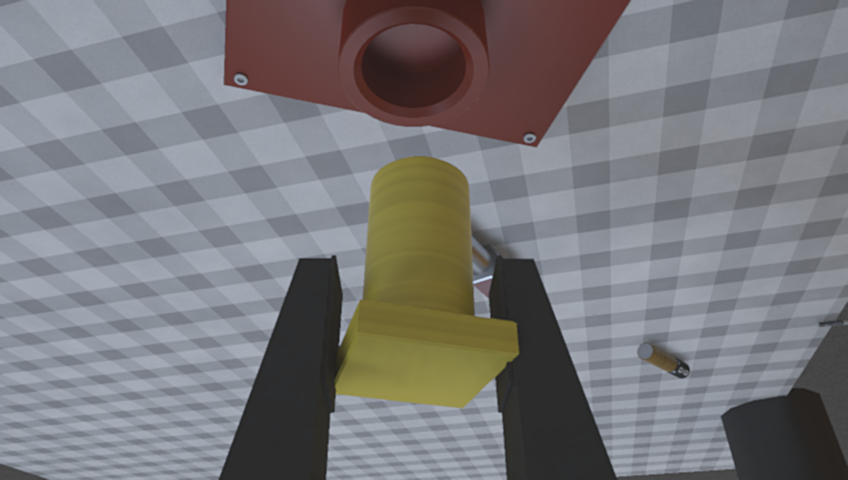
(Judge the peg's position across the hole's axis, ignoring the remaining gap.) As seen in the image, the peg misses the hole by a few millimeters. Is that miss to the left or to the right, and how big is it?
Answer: To the right, 1.4 mm
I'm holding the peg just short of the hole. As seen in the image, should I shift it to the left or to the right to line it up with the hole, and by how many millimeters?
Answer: To the left, 1.4 mm
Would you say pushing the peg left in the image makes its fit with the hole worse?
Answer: No
